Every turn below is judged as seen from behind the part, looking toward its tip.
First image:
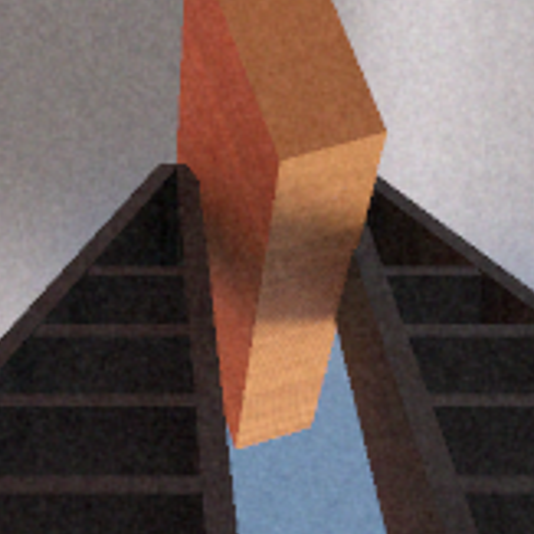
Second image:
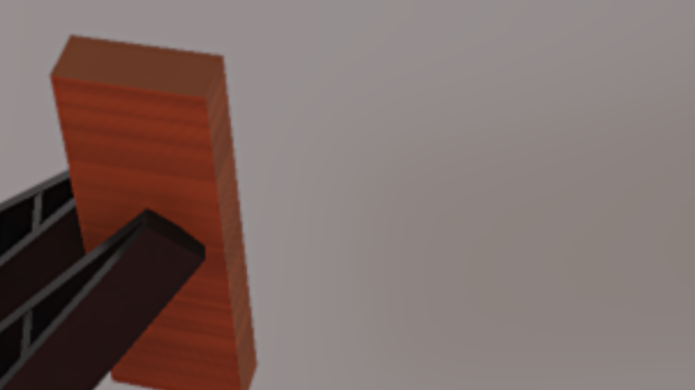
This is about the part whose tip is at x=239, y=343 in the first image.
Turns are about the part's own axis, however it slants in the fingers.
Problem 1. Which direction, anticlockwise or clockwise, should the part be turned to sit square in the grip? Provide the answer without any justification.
Clockwise
